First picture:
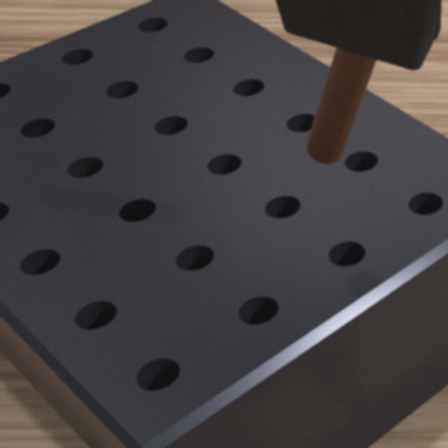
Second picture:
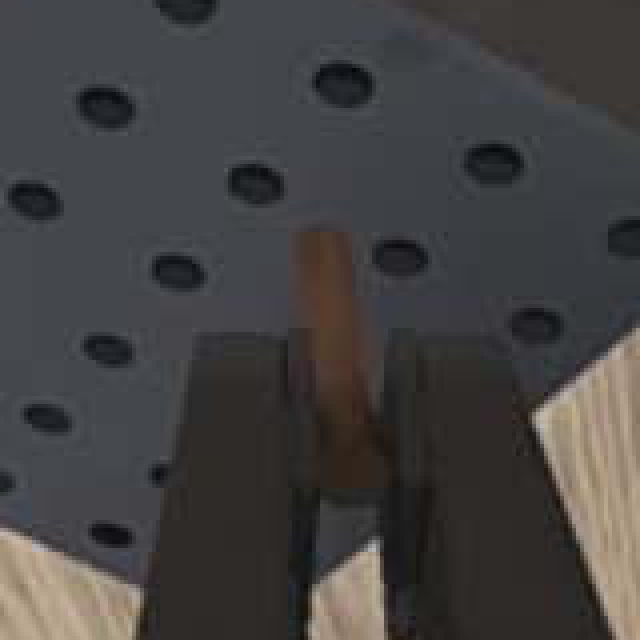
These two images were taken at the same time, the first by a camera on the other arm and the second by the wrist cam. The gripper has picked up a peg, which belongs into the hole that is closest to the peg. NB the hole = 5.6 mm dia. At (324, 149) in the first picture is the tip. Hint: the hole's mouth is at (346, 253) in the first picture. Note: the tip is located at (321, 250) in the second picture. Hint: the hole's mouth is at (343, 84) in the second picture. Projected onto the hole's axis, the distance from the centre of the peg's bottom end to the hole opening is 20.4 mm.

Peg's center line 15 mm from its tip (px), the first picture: (347, 80)
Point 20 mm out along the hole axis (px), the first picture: (322, 146)
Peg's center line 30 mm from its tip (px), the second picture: (343, 418)
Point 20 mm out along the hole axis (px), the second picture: (310, 251)
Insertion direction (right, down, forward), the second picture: [0.20, -0.62, 0.75]
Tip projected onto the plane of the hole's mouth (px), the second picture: (353, 79)
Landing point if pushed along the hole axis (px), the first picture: (349, 258)
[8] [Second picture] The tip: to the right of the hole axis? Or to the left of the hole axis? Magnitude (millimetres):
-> Right, 0.8 mm
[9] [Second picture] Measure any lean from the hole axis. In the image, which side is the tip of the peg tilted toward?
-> Left
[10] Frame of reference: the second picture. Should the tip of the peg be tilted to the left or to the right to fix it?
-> The tip should be tilted to the right.
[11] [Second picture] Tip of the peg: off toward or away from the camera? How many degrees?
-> Away, 27°
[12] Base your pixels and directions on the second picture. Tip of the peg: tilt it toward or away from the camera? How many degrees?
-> Toward, 27°
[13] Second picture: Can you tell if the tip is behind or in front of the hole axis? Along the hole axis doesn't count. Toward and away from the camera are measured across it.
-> In front
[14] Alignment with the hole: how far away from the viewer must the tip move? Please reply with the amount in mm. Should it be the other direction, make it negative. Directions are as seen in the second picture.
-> 0.8
